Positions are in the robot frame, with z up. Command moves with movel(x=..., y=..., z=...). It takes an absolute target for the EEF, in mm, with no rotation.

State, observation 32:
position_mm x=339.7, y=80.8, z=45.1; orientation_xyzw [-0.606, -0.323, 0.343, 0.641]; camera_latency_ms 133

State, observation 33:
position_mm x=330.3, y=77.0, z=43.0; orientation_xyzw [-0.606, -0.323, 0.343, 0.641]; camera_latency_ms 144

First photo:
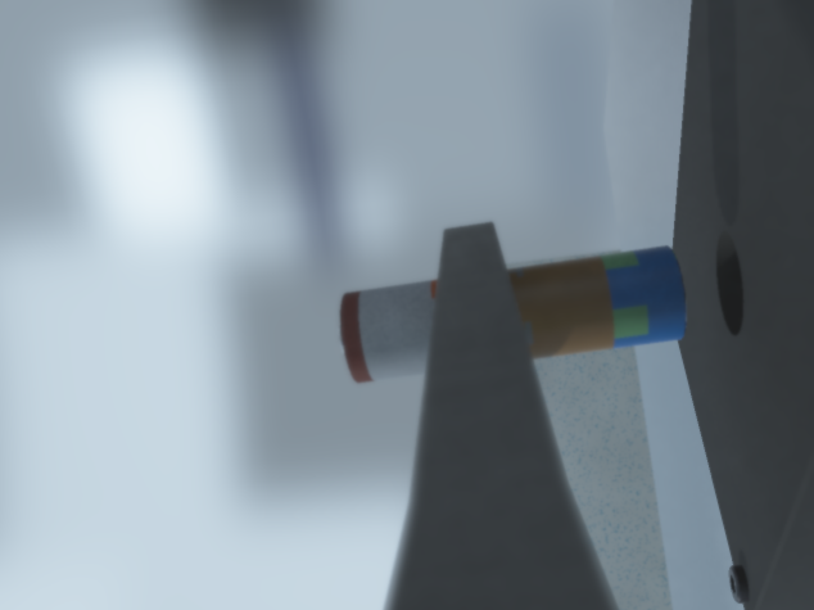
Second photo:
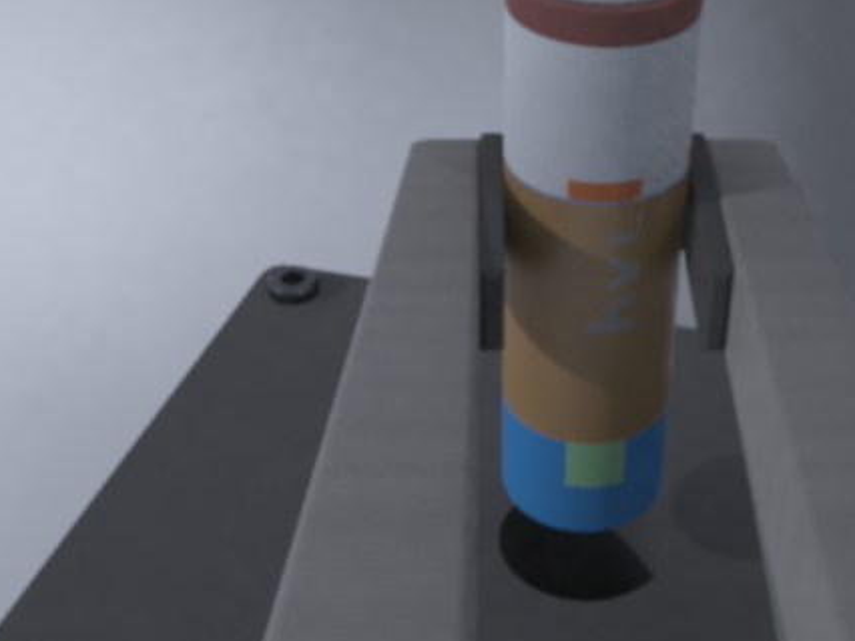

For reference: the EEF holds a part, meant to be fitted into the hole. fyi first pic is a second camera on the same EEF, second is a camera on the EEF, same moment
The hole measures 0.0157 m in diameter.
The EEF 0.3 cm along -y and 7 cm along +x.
movel(x=400.3, y=74.0, z=43.0)
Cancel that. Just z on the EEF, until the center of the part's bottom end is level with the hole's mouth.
movel(x=330.3, y=77.0, z=35.2)
